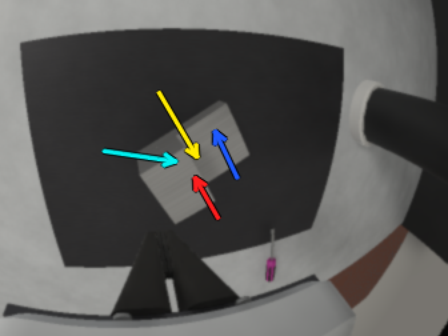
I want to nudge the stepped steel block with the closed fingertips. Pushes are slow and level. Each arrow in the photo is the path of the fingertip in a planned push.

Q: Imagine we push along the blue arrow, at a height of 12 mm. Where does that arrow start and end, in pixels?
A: From (237, 177) to (215, 132)

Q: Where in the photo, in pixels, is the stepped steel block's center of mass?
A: (187, 165)

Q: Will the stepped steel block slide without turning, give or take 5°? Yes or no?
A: No
